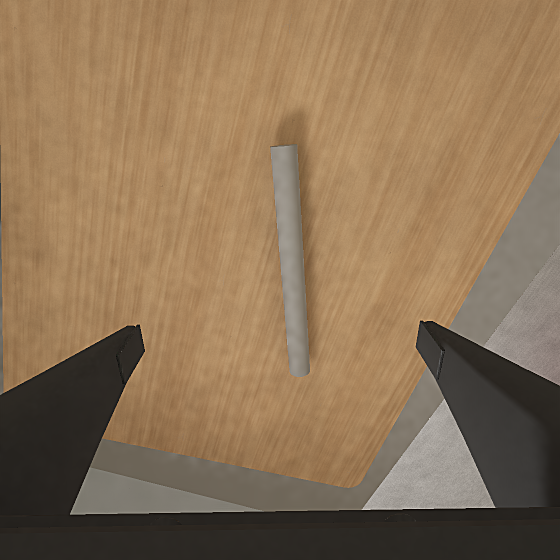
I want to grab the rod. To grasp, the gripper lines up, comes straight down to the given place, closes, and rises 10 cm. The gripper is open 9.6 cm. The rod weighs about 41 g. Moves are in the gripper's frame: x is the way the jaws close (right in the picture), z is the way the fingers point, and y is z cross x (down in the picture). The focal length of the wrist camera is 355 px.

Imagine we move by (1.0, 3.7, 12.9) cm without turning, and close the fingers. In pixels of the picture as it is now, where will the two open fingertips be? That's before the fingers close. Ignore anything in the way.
(227, 283) and (359, 281)

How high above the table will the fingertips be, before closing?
2.4 cm

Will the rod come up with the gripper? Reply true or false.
false
